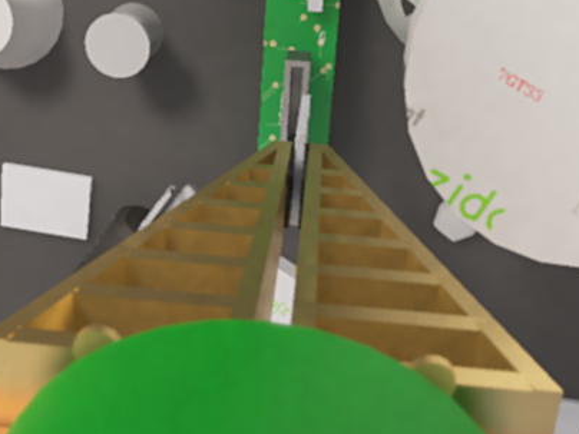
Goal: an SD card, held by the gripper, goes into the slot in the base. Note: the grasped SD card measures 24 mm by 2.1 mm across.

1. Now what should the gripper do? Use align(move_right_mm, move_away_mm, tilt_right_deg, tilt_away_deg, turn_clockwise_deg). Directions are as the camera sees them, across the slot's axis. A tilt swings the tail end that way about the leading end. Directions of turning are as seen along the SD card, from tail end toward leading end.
align(-3.8, -2.2, 0, 0, 0)
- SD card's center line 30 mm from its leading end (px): (298, 176)
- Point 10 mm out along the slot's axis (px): (292, 118)
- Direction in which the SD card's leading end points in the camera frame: [0.07, -0.33, 0.94]
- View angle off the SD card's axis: 19°
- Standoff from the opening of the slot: 17.5 mm
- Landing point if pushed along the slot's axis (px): (305, 117)
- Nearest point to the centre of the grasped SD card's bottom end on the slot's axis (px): (291, 127)
